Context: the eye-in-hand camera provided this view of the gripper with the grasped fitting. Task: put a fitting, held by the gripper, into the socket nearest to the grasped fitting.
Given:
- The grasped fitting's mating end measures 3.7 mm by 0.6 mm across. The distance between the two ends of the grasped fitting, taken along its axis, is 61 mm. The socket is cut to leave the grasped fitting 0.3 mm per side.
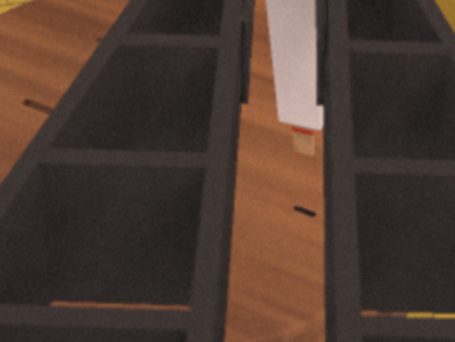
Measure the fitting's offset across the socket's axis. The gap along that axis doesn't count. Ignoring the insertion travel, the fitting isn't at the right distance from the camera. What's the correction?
Move it farther from the camera.

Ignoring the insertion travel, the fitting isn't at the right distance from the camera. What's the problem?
It's too close to the camera.

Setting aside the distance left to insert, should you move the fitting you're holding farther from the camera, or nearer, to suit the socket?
Farther

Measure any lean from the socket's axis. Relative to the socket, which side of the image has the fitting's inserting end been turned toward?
Right

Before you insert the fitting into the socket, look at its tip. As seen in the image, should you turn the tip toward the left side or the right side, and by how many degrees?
The left side, 5 degrees

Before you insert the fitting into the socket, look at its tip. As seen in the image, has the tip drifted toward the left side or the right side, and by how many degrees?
The right side, 5 degrees

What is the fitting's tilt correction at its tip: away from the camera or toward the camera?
The tip needs 2° away from the camera.
